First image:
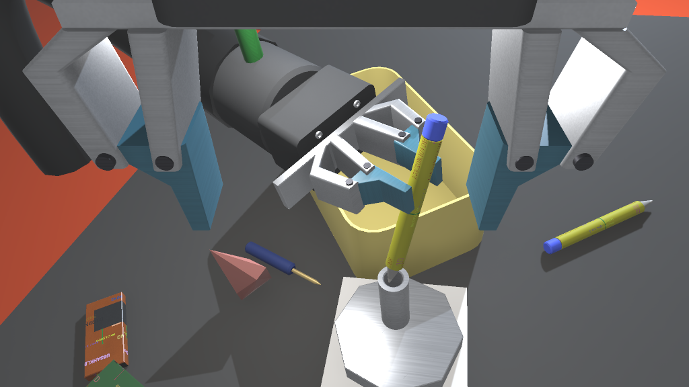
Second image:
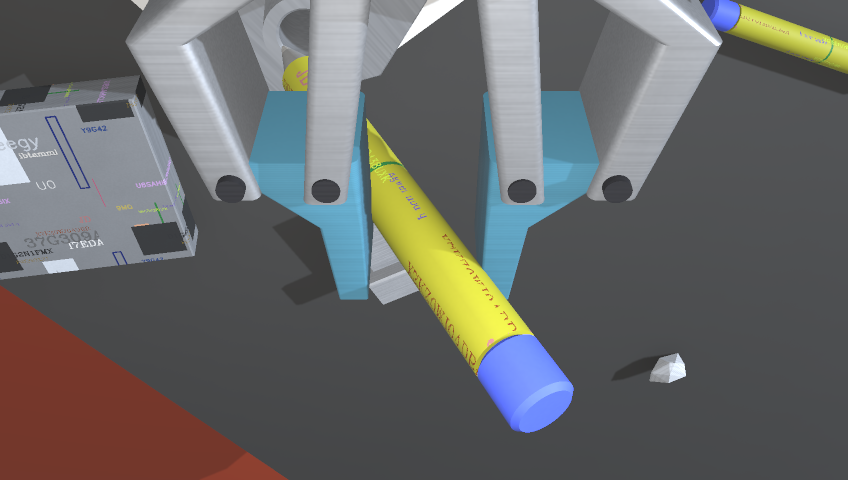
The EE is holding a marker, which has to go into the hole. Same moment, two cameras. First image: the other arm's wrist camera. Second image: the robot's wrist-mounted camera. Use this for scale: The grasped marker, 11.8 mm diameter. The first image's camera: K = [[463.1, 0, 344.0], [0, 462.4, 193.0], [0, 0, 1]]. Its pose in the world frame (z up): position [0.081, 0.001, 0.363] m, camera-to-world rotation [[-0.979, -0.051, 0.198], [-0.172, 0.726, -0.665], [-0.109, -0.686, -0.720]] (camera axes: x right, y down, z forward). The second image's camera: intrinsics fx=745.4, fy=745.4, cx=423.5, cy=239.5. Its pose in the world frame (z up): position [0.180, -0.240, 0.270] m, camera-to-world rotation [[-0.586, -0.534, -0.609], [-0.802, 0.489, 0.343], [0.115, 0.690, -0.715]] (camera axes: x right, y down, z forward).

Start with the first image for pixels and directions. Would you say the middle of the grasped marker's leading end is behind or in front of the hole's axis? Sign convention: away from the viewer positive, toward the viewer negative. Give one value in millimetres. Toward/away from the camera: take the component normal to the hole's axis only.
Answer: -5.0

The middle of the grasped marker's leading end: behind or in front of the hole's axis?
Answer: In front

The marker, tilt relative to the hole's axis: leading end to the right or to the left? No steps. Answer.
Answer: Left

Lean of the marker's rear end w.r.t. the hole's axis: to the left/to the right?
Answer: Right

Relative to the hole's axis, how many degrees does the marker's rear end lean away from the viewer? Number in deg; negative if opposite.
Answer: 14
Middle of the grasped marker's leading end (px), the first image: (389, 281)
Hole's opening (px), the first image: (393, 278)
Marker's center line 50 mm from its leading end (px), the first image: (406, 223)
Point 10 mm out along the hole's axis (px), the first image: (392, 270)
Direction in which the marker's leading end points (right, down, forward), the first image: [-0.16, 0.83, 0.54]
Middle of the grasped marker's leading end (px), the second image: (283, 47)
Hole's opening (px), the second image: (304, 34)
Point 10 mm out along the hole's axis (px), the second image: (304, 54)
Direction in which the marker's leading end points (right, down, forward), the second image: [-0.46, -0.63, 0.63]
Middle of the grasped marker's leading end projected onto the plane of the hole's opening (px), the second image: (283, 41)
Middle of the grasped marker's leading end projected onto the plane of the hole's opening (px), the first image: (389, 284)
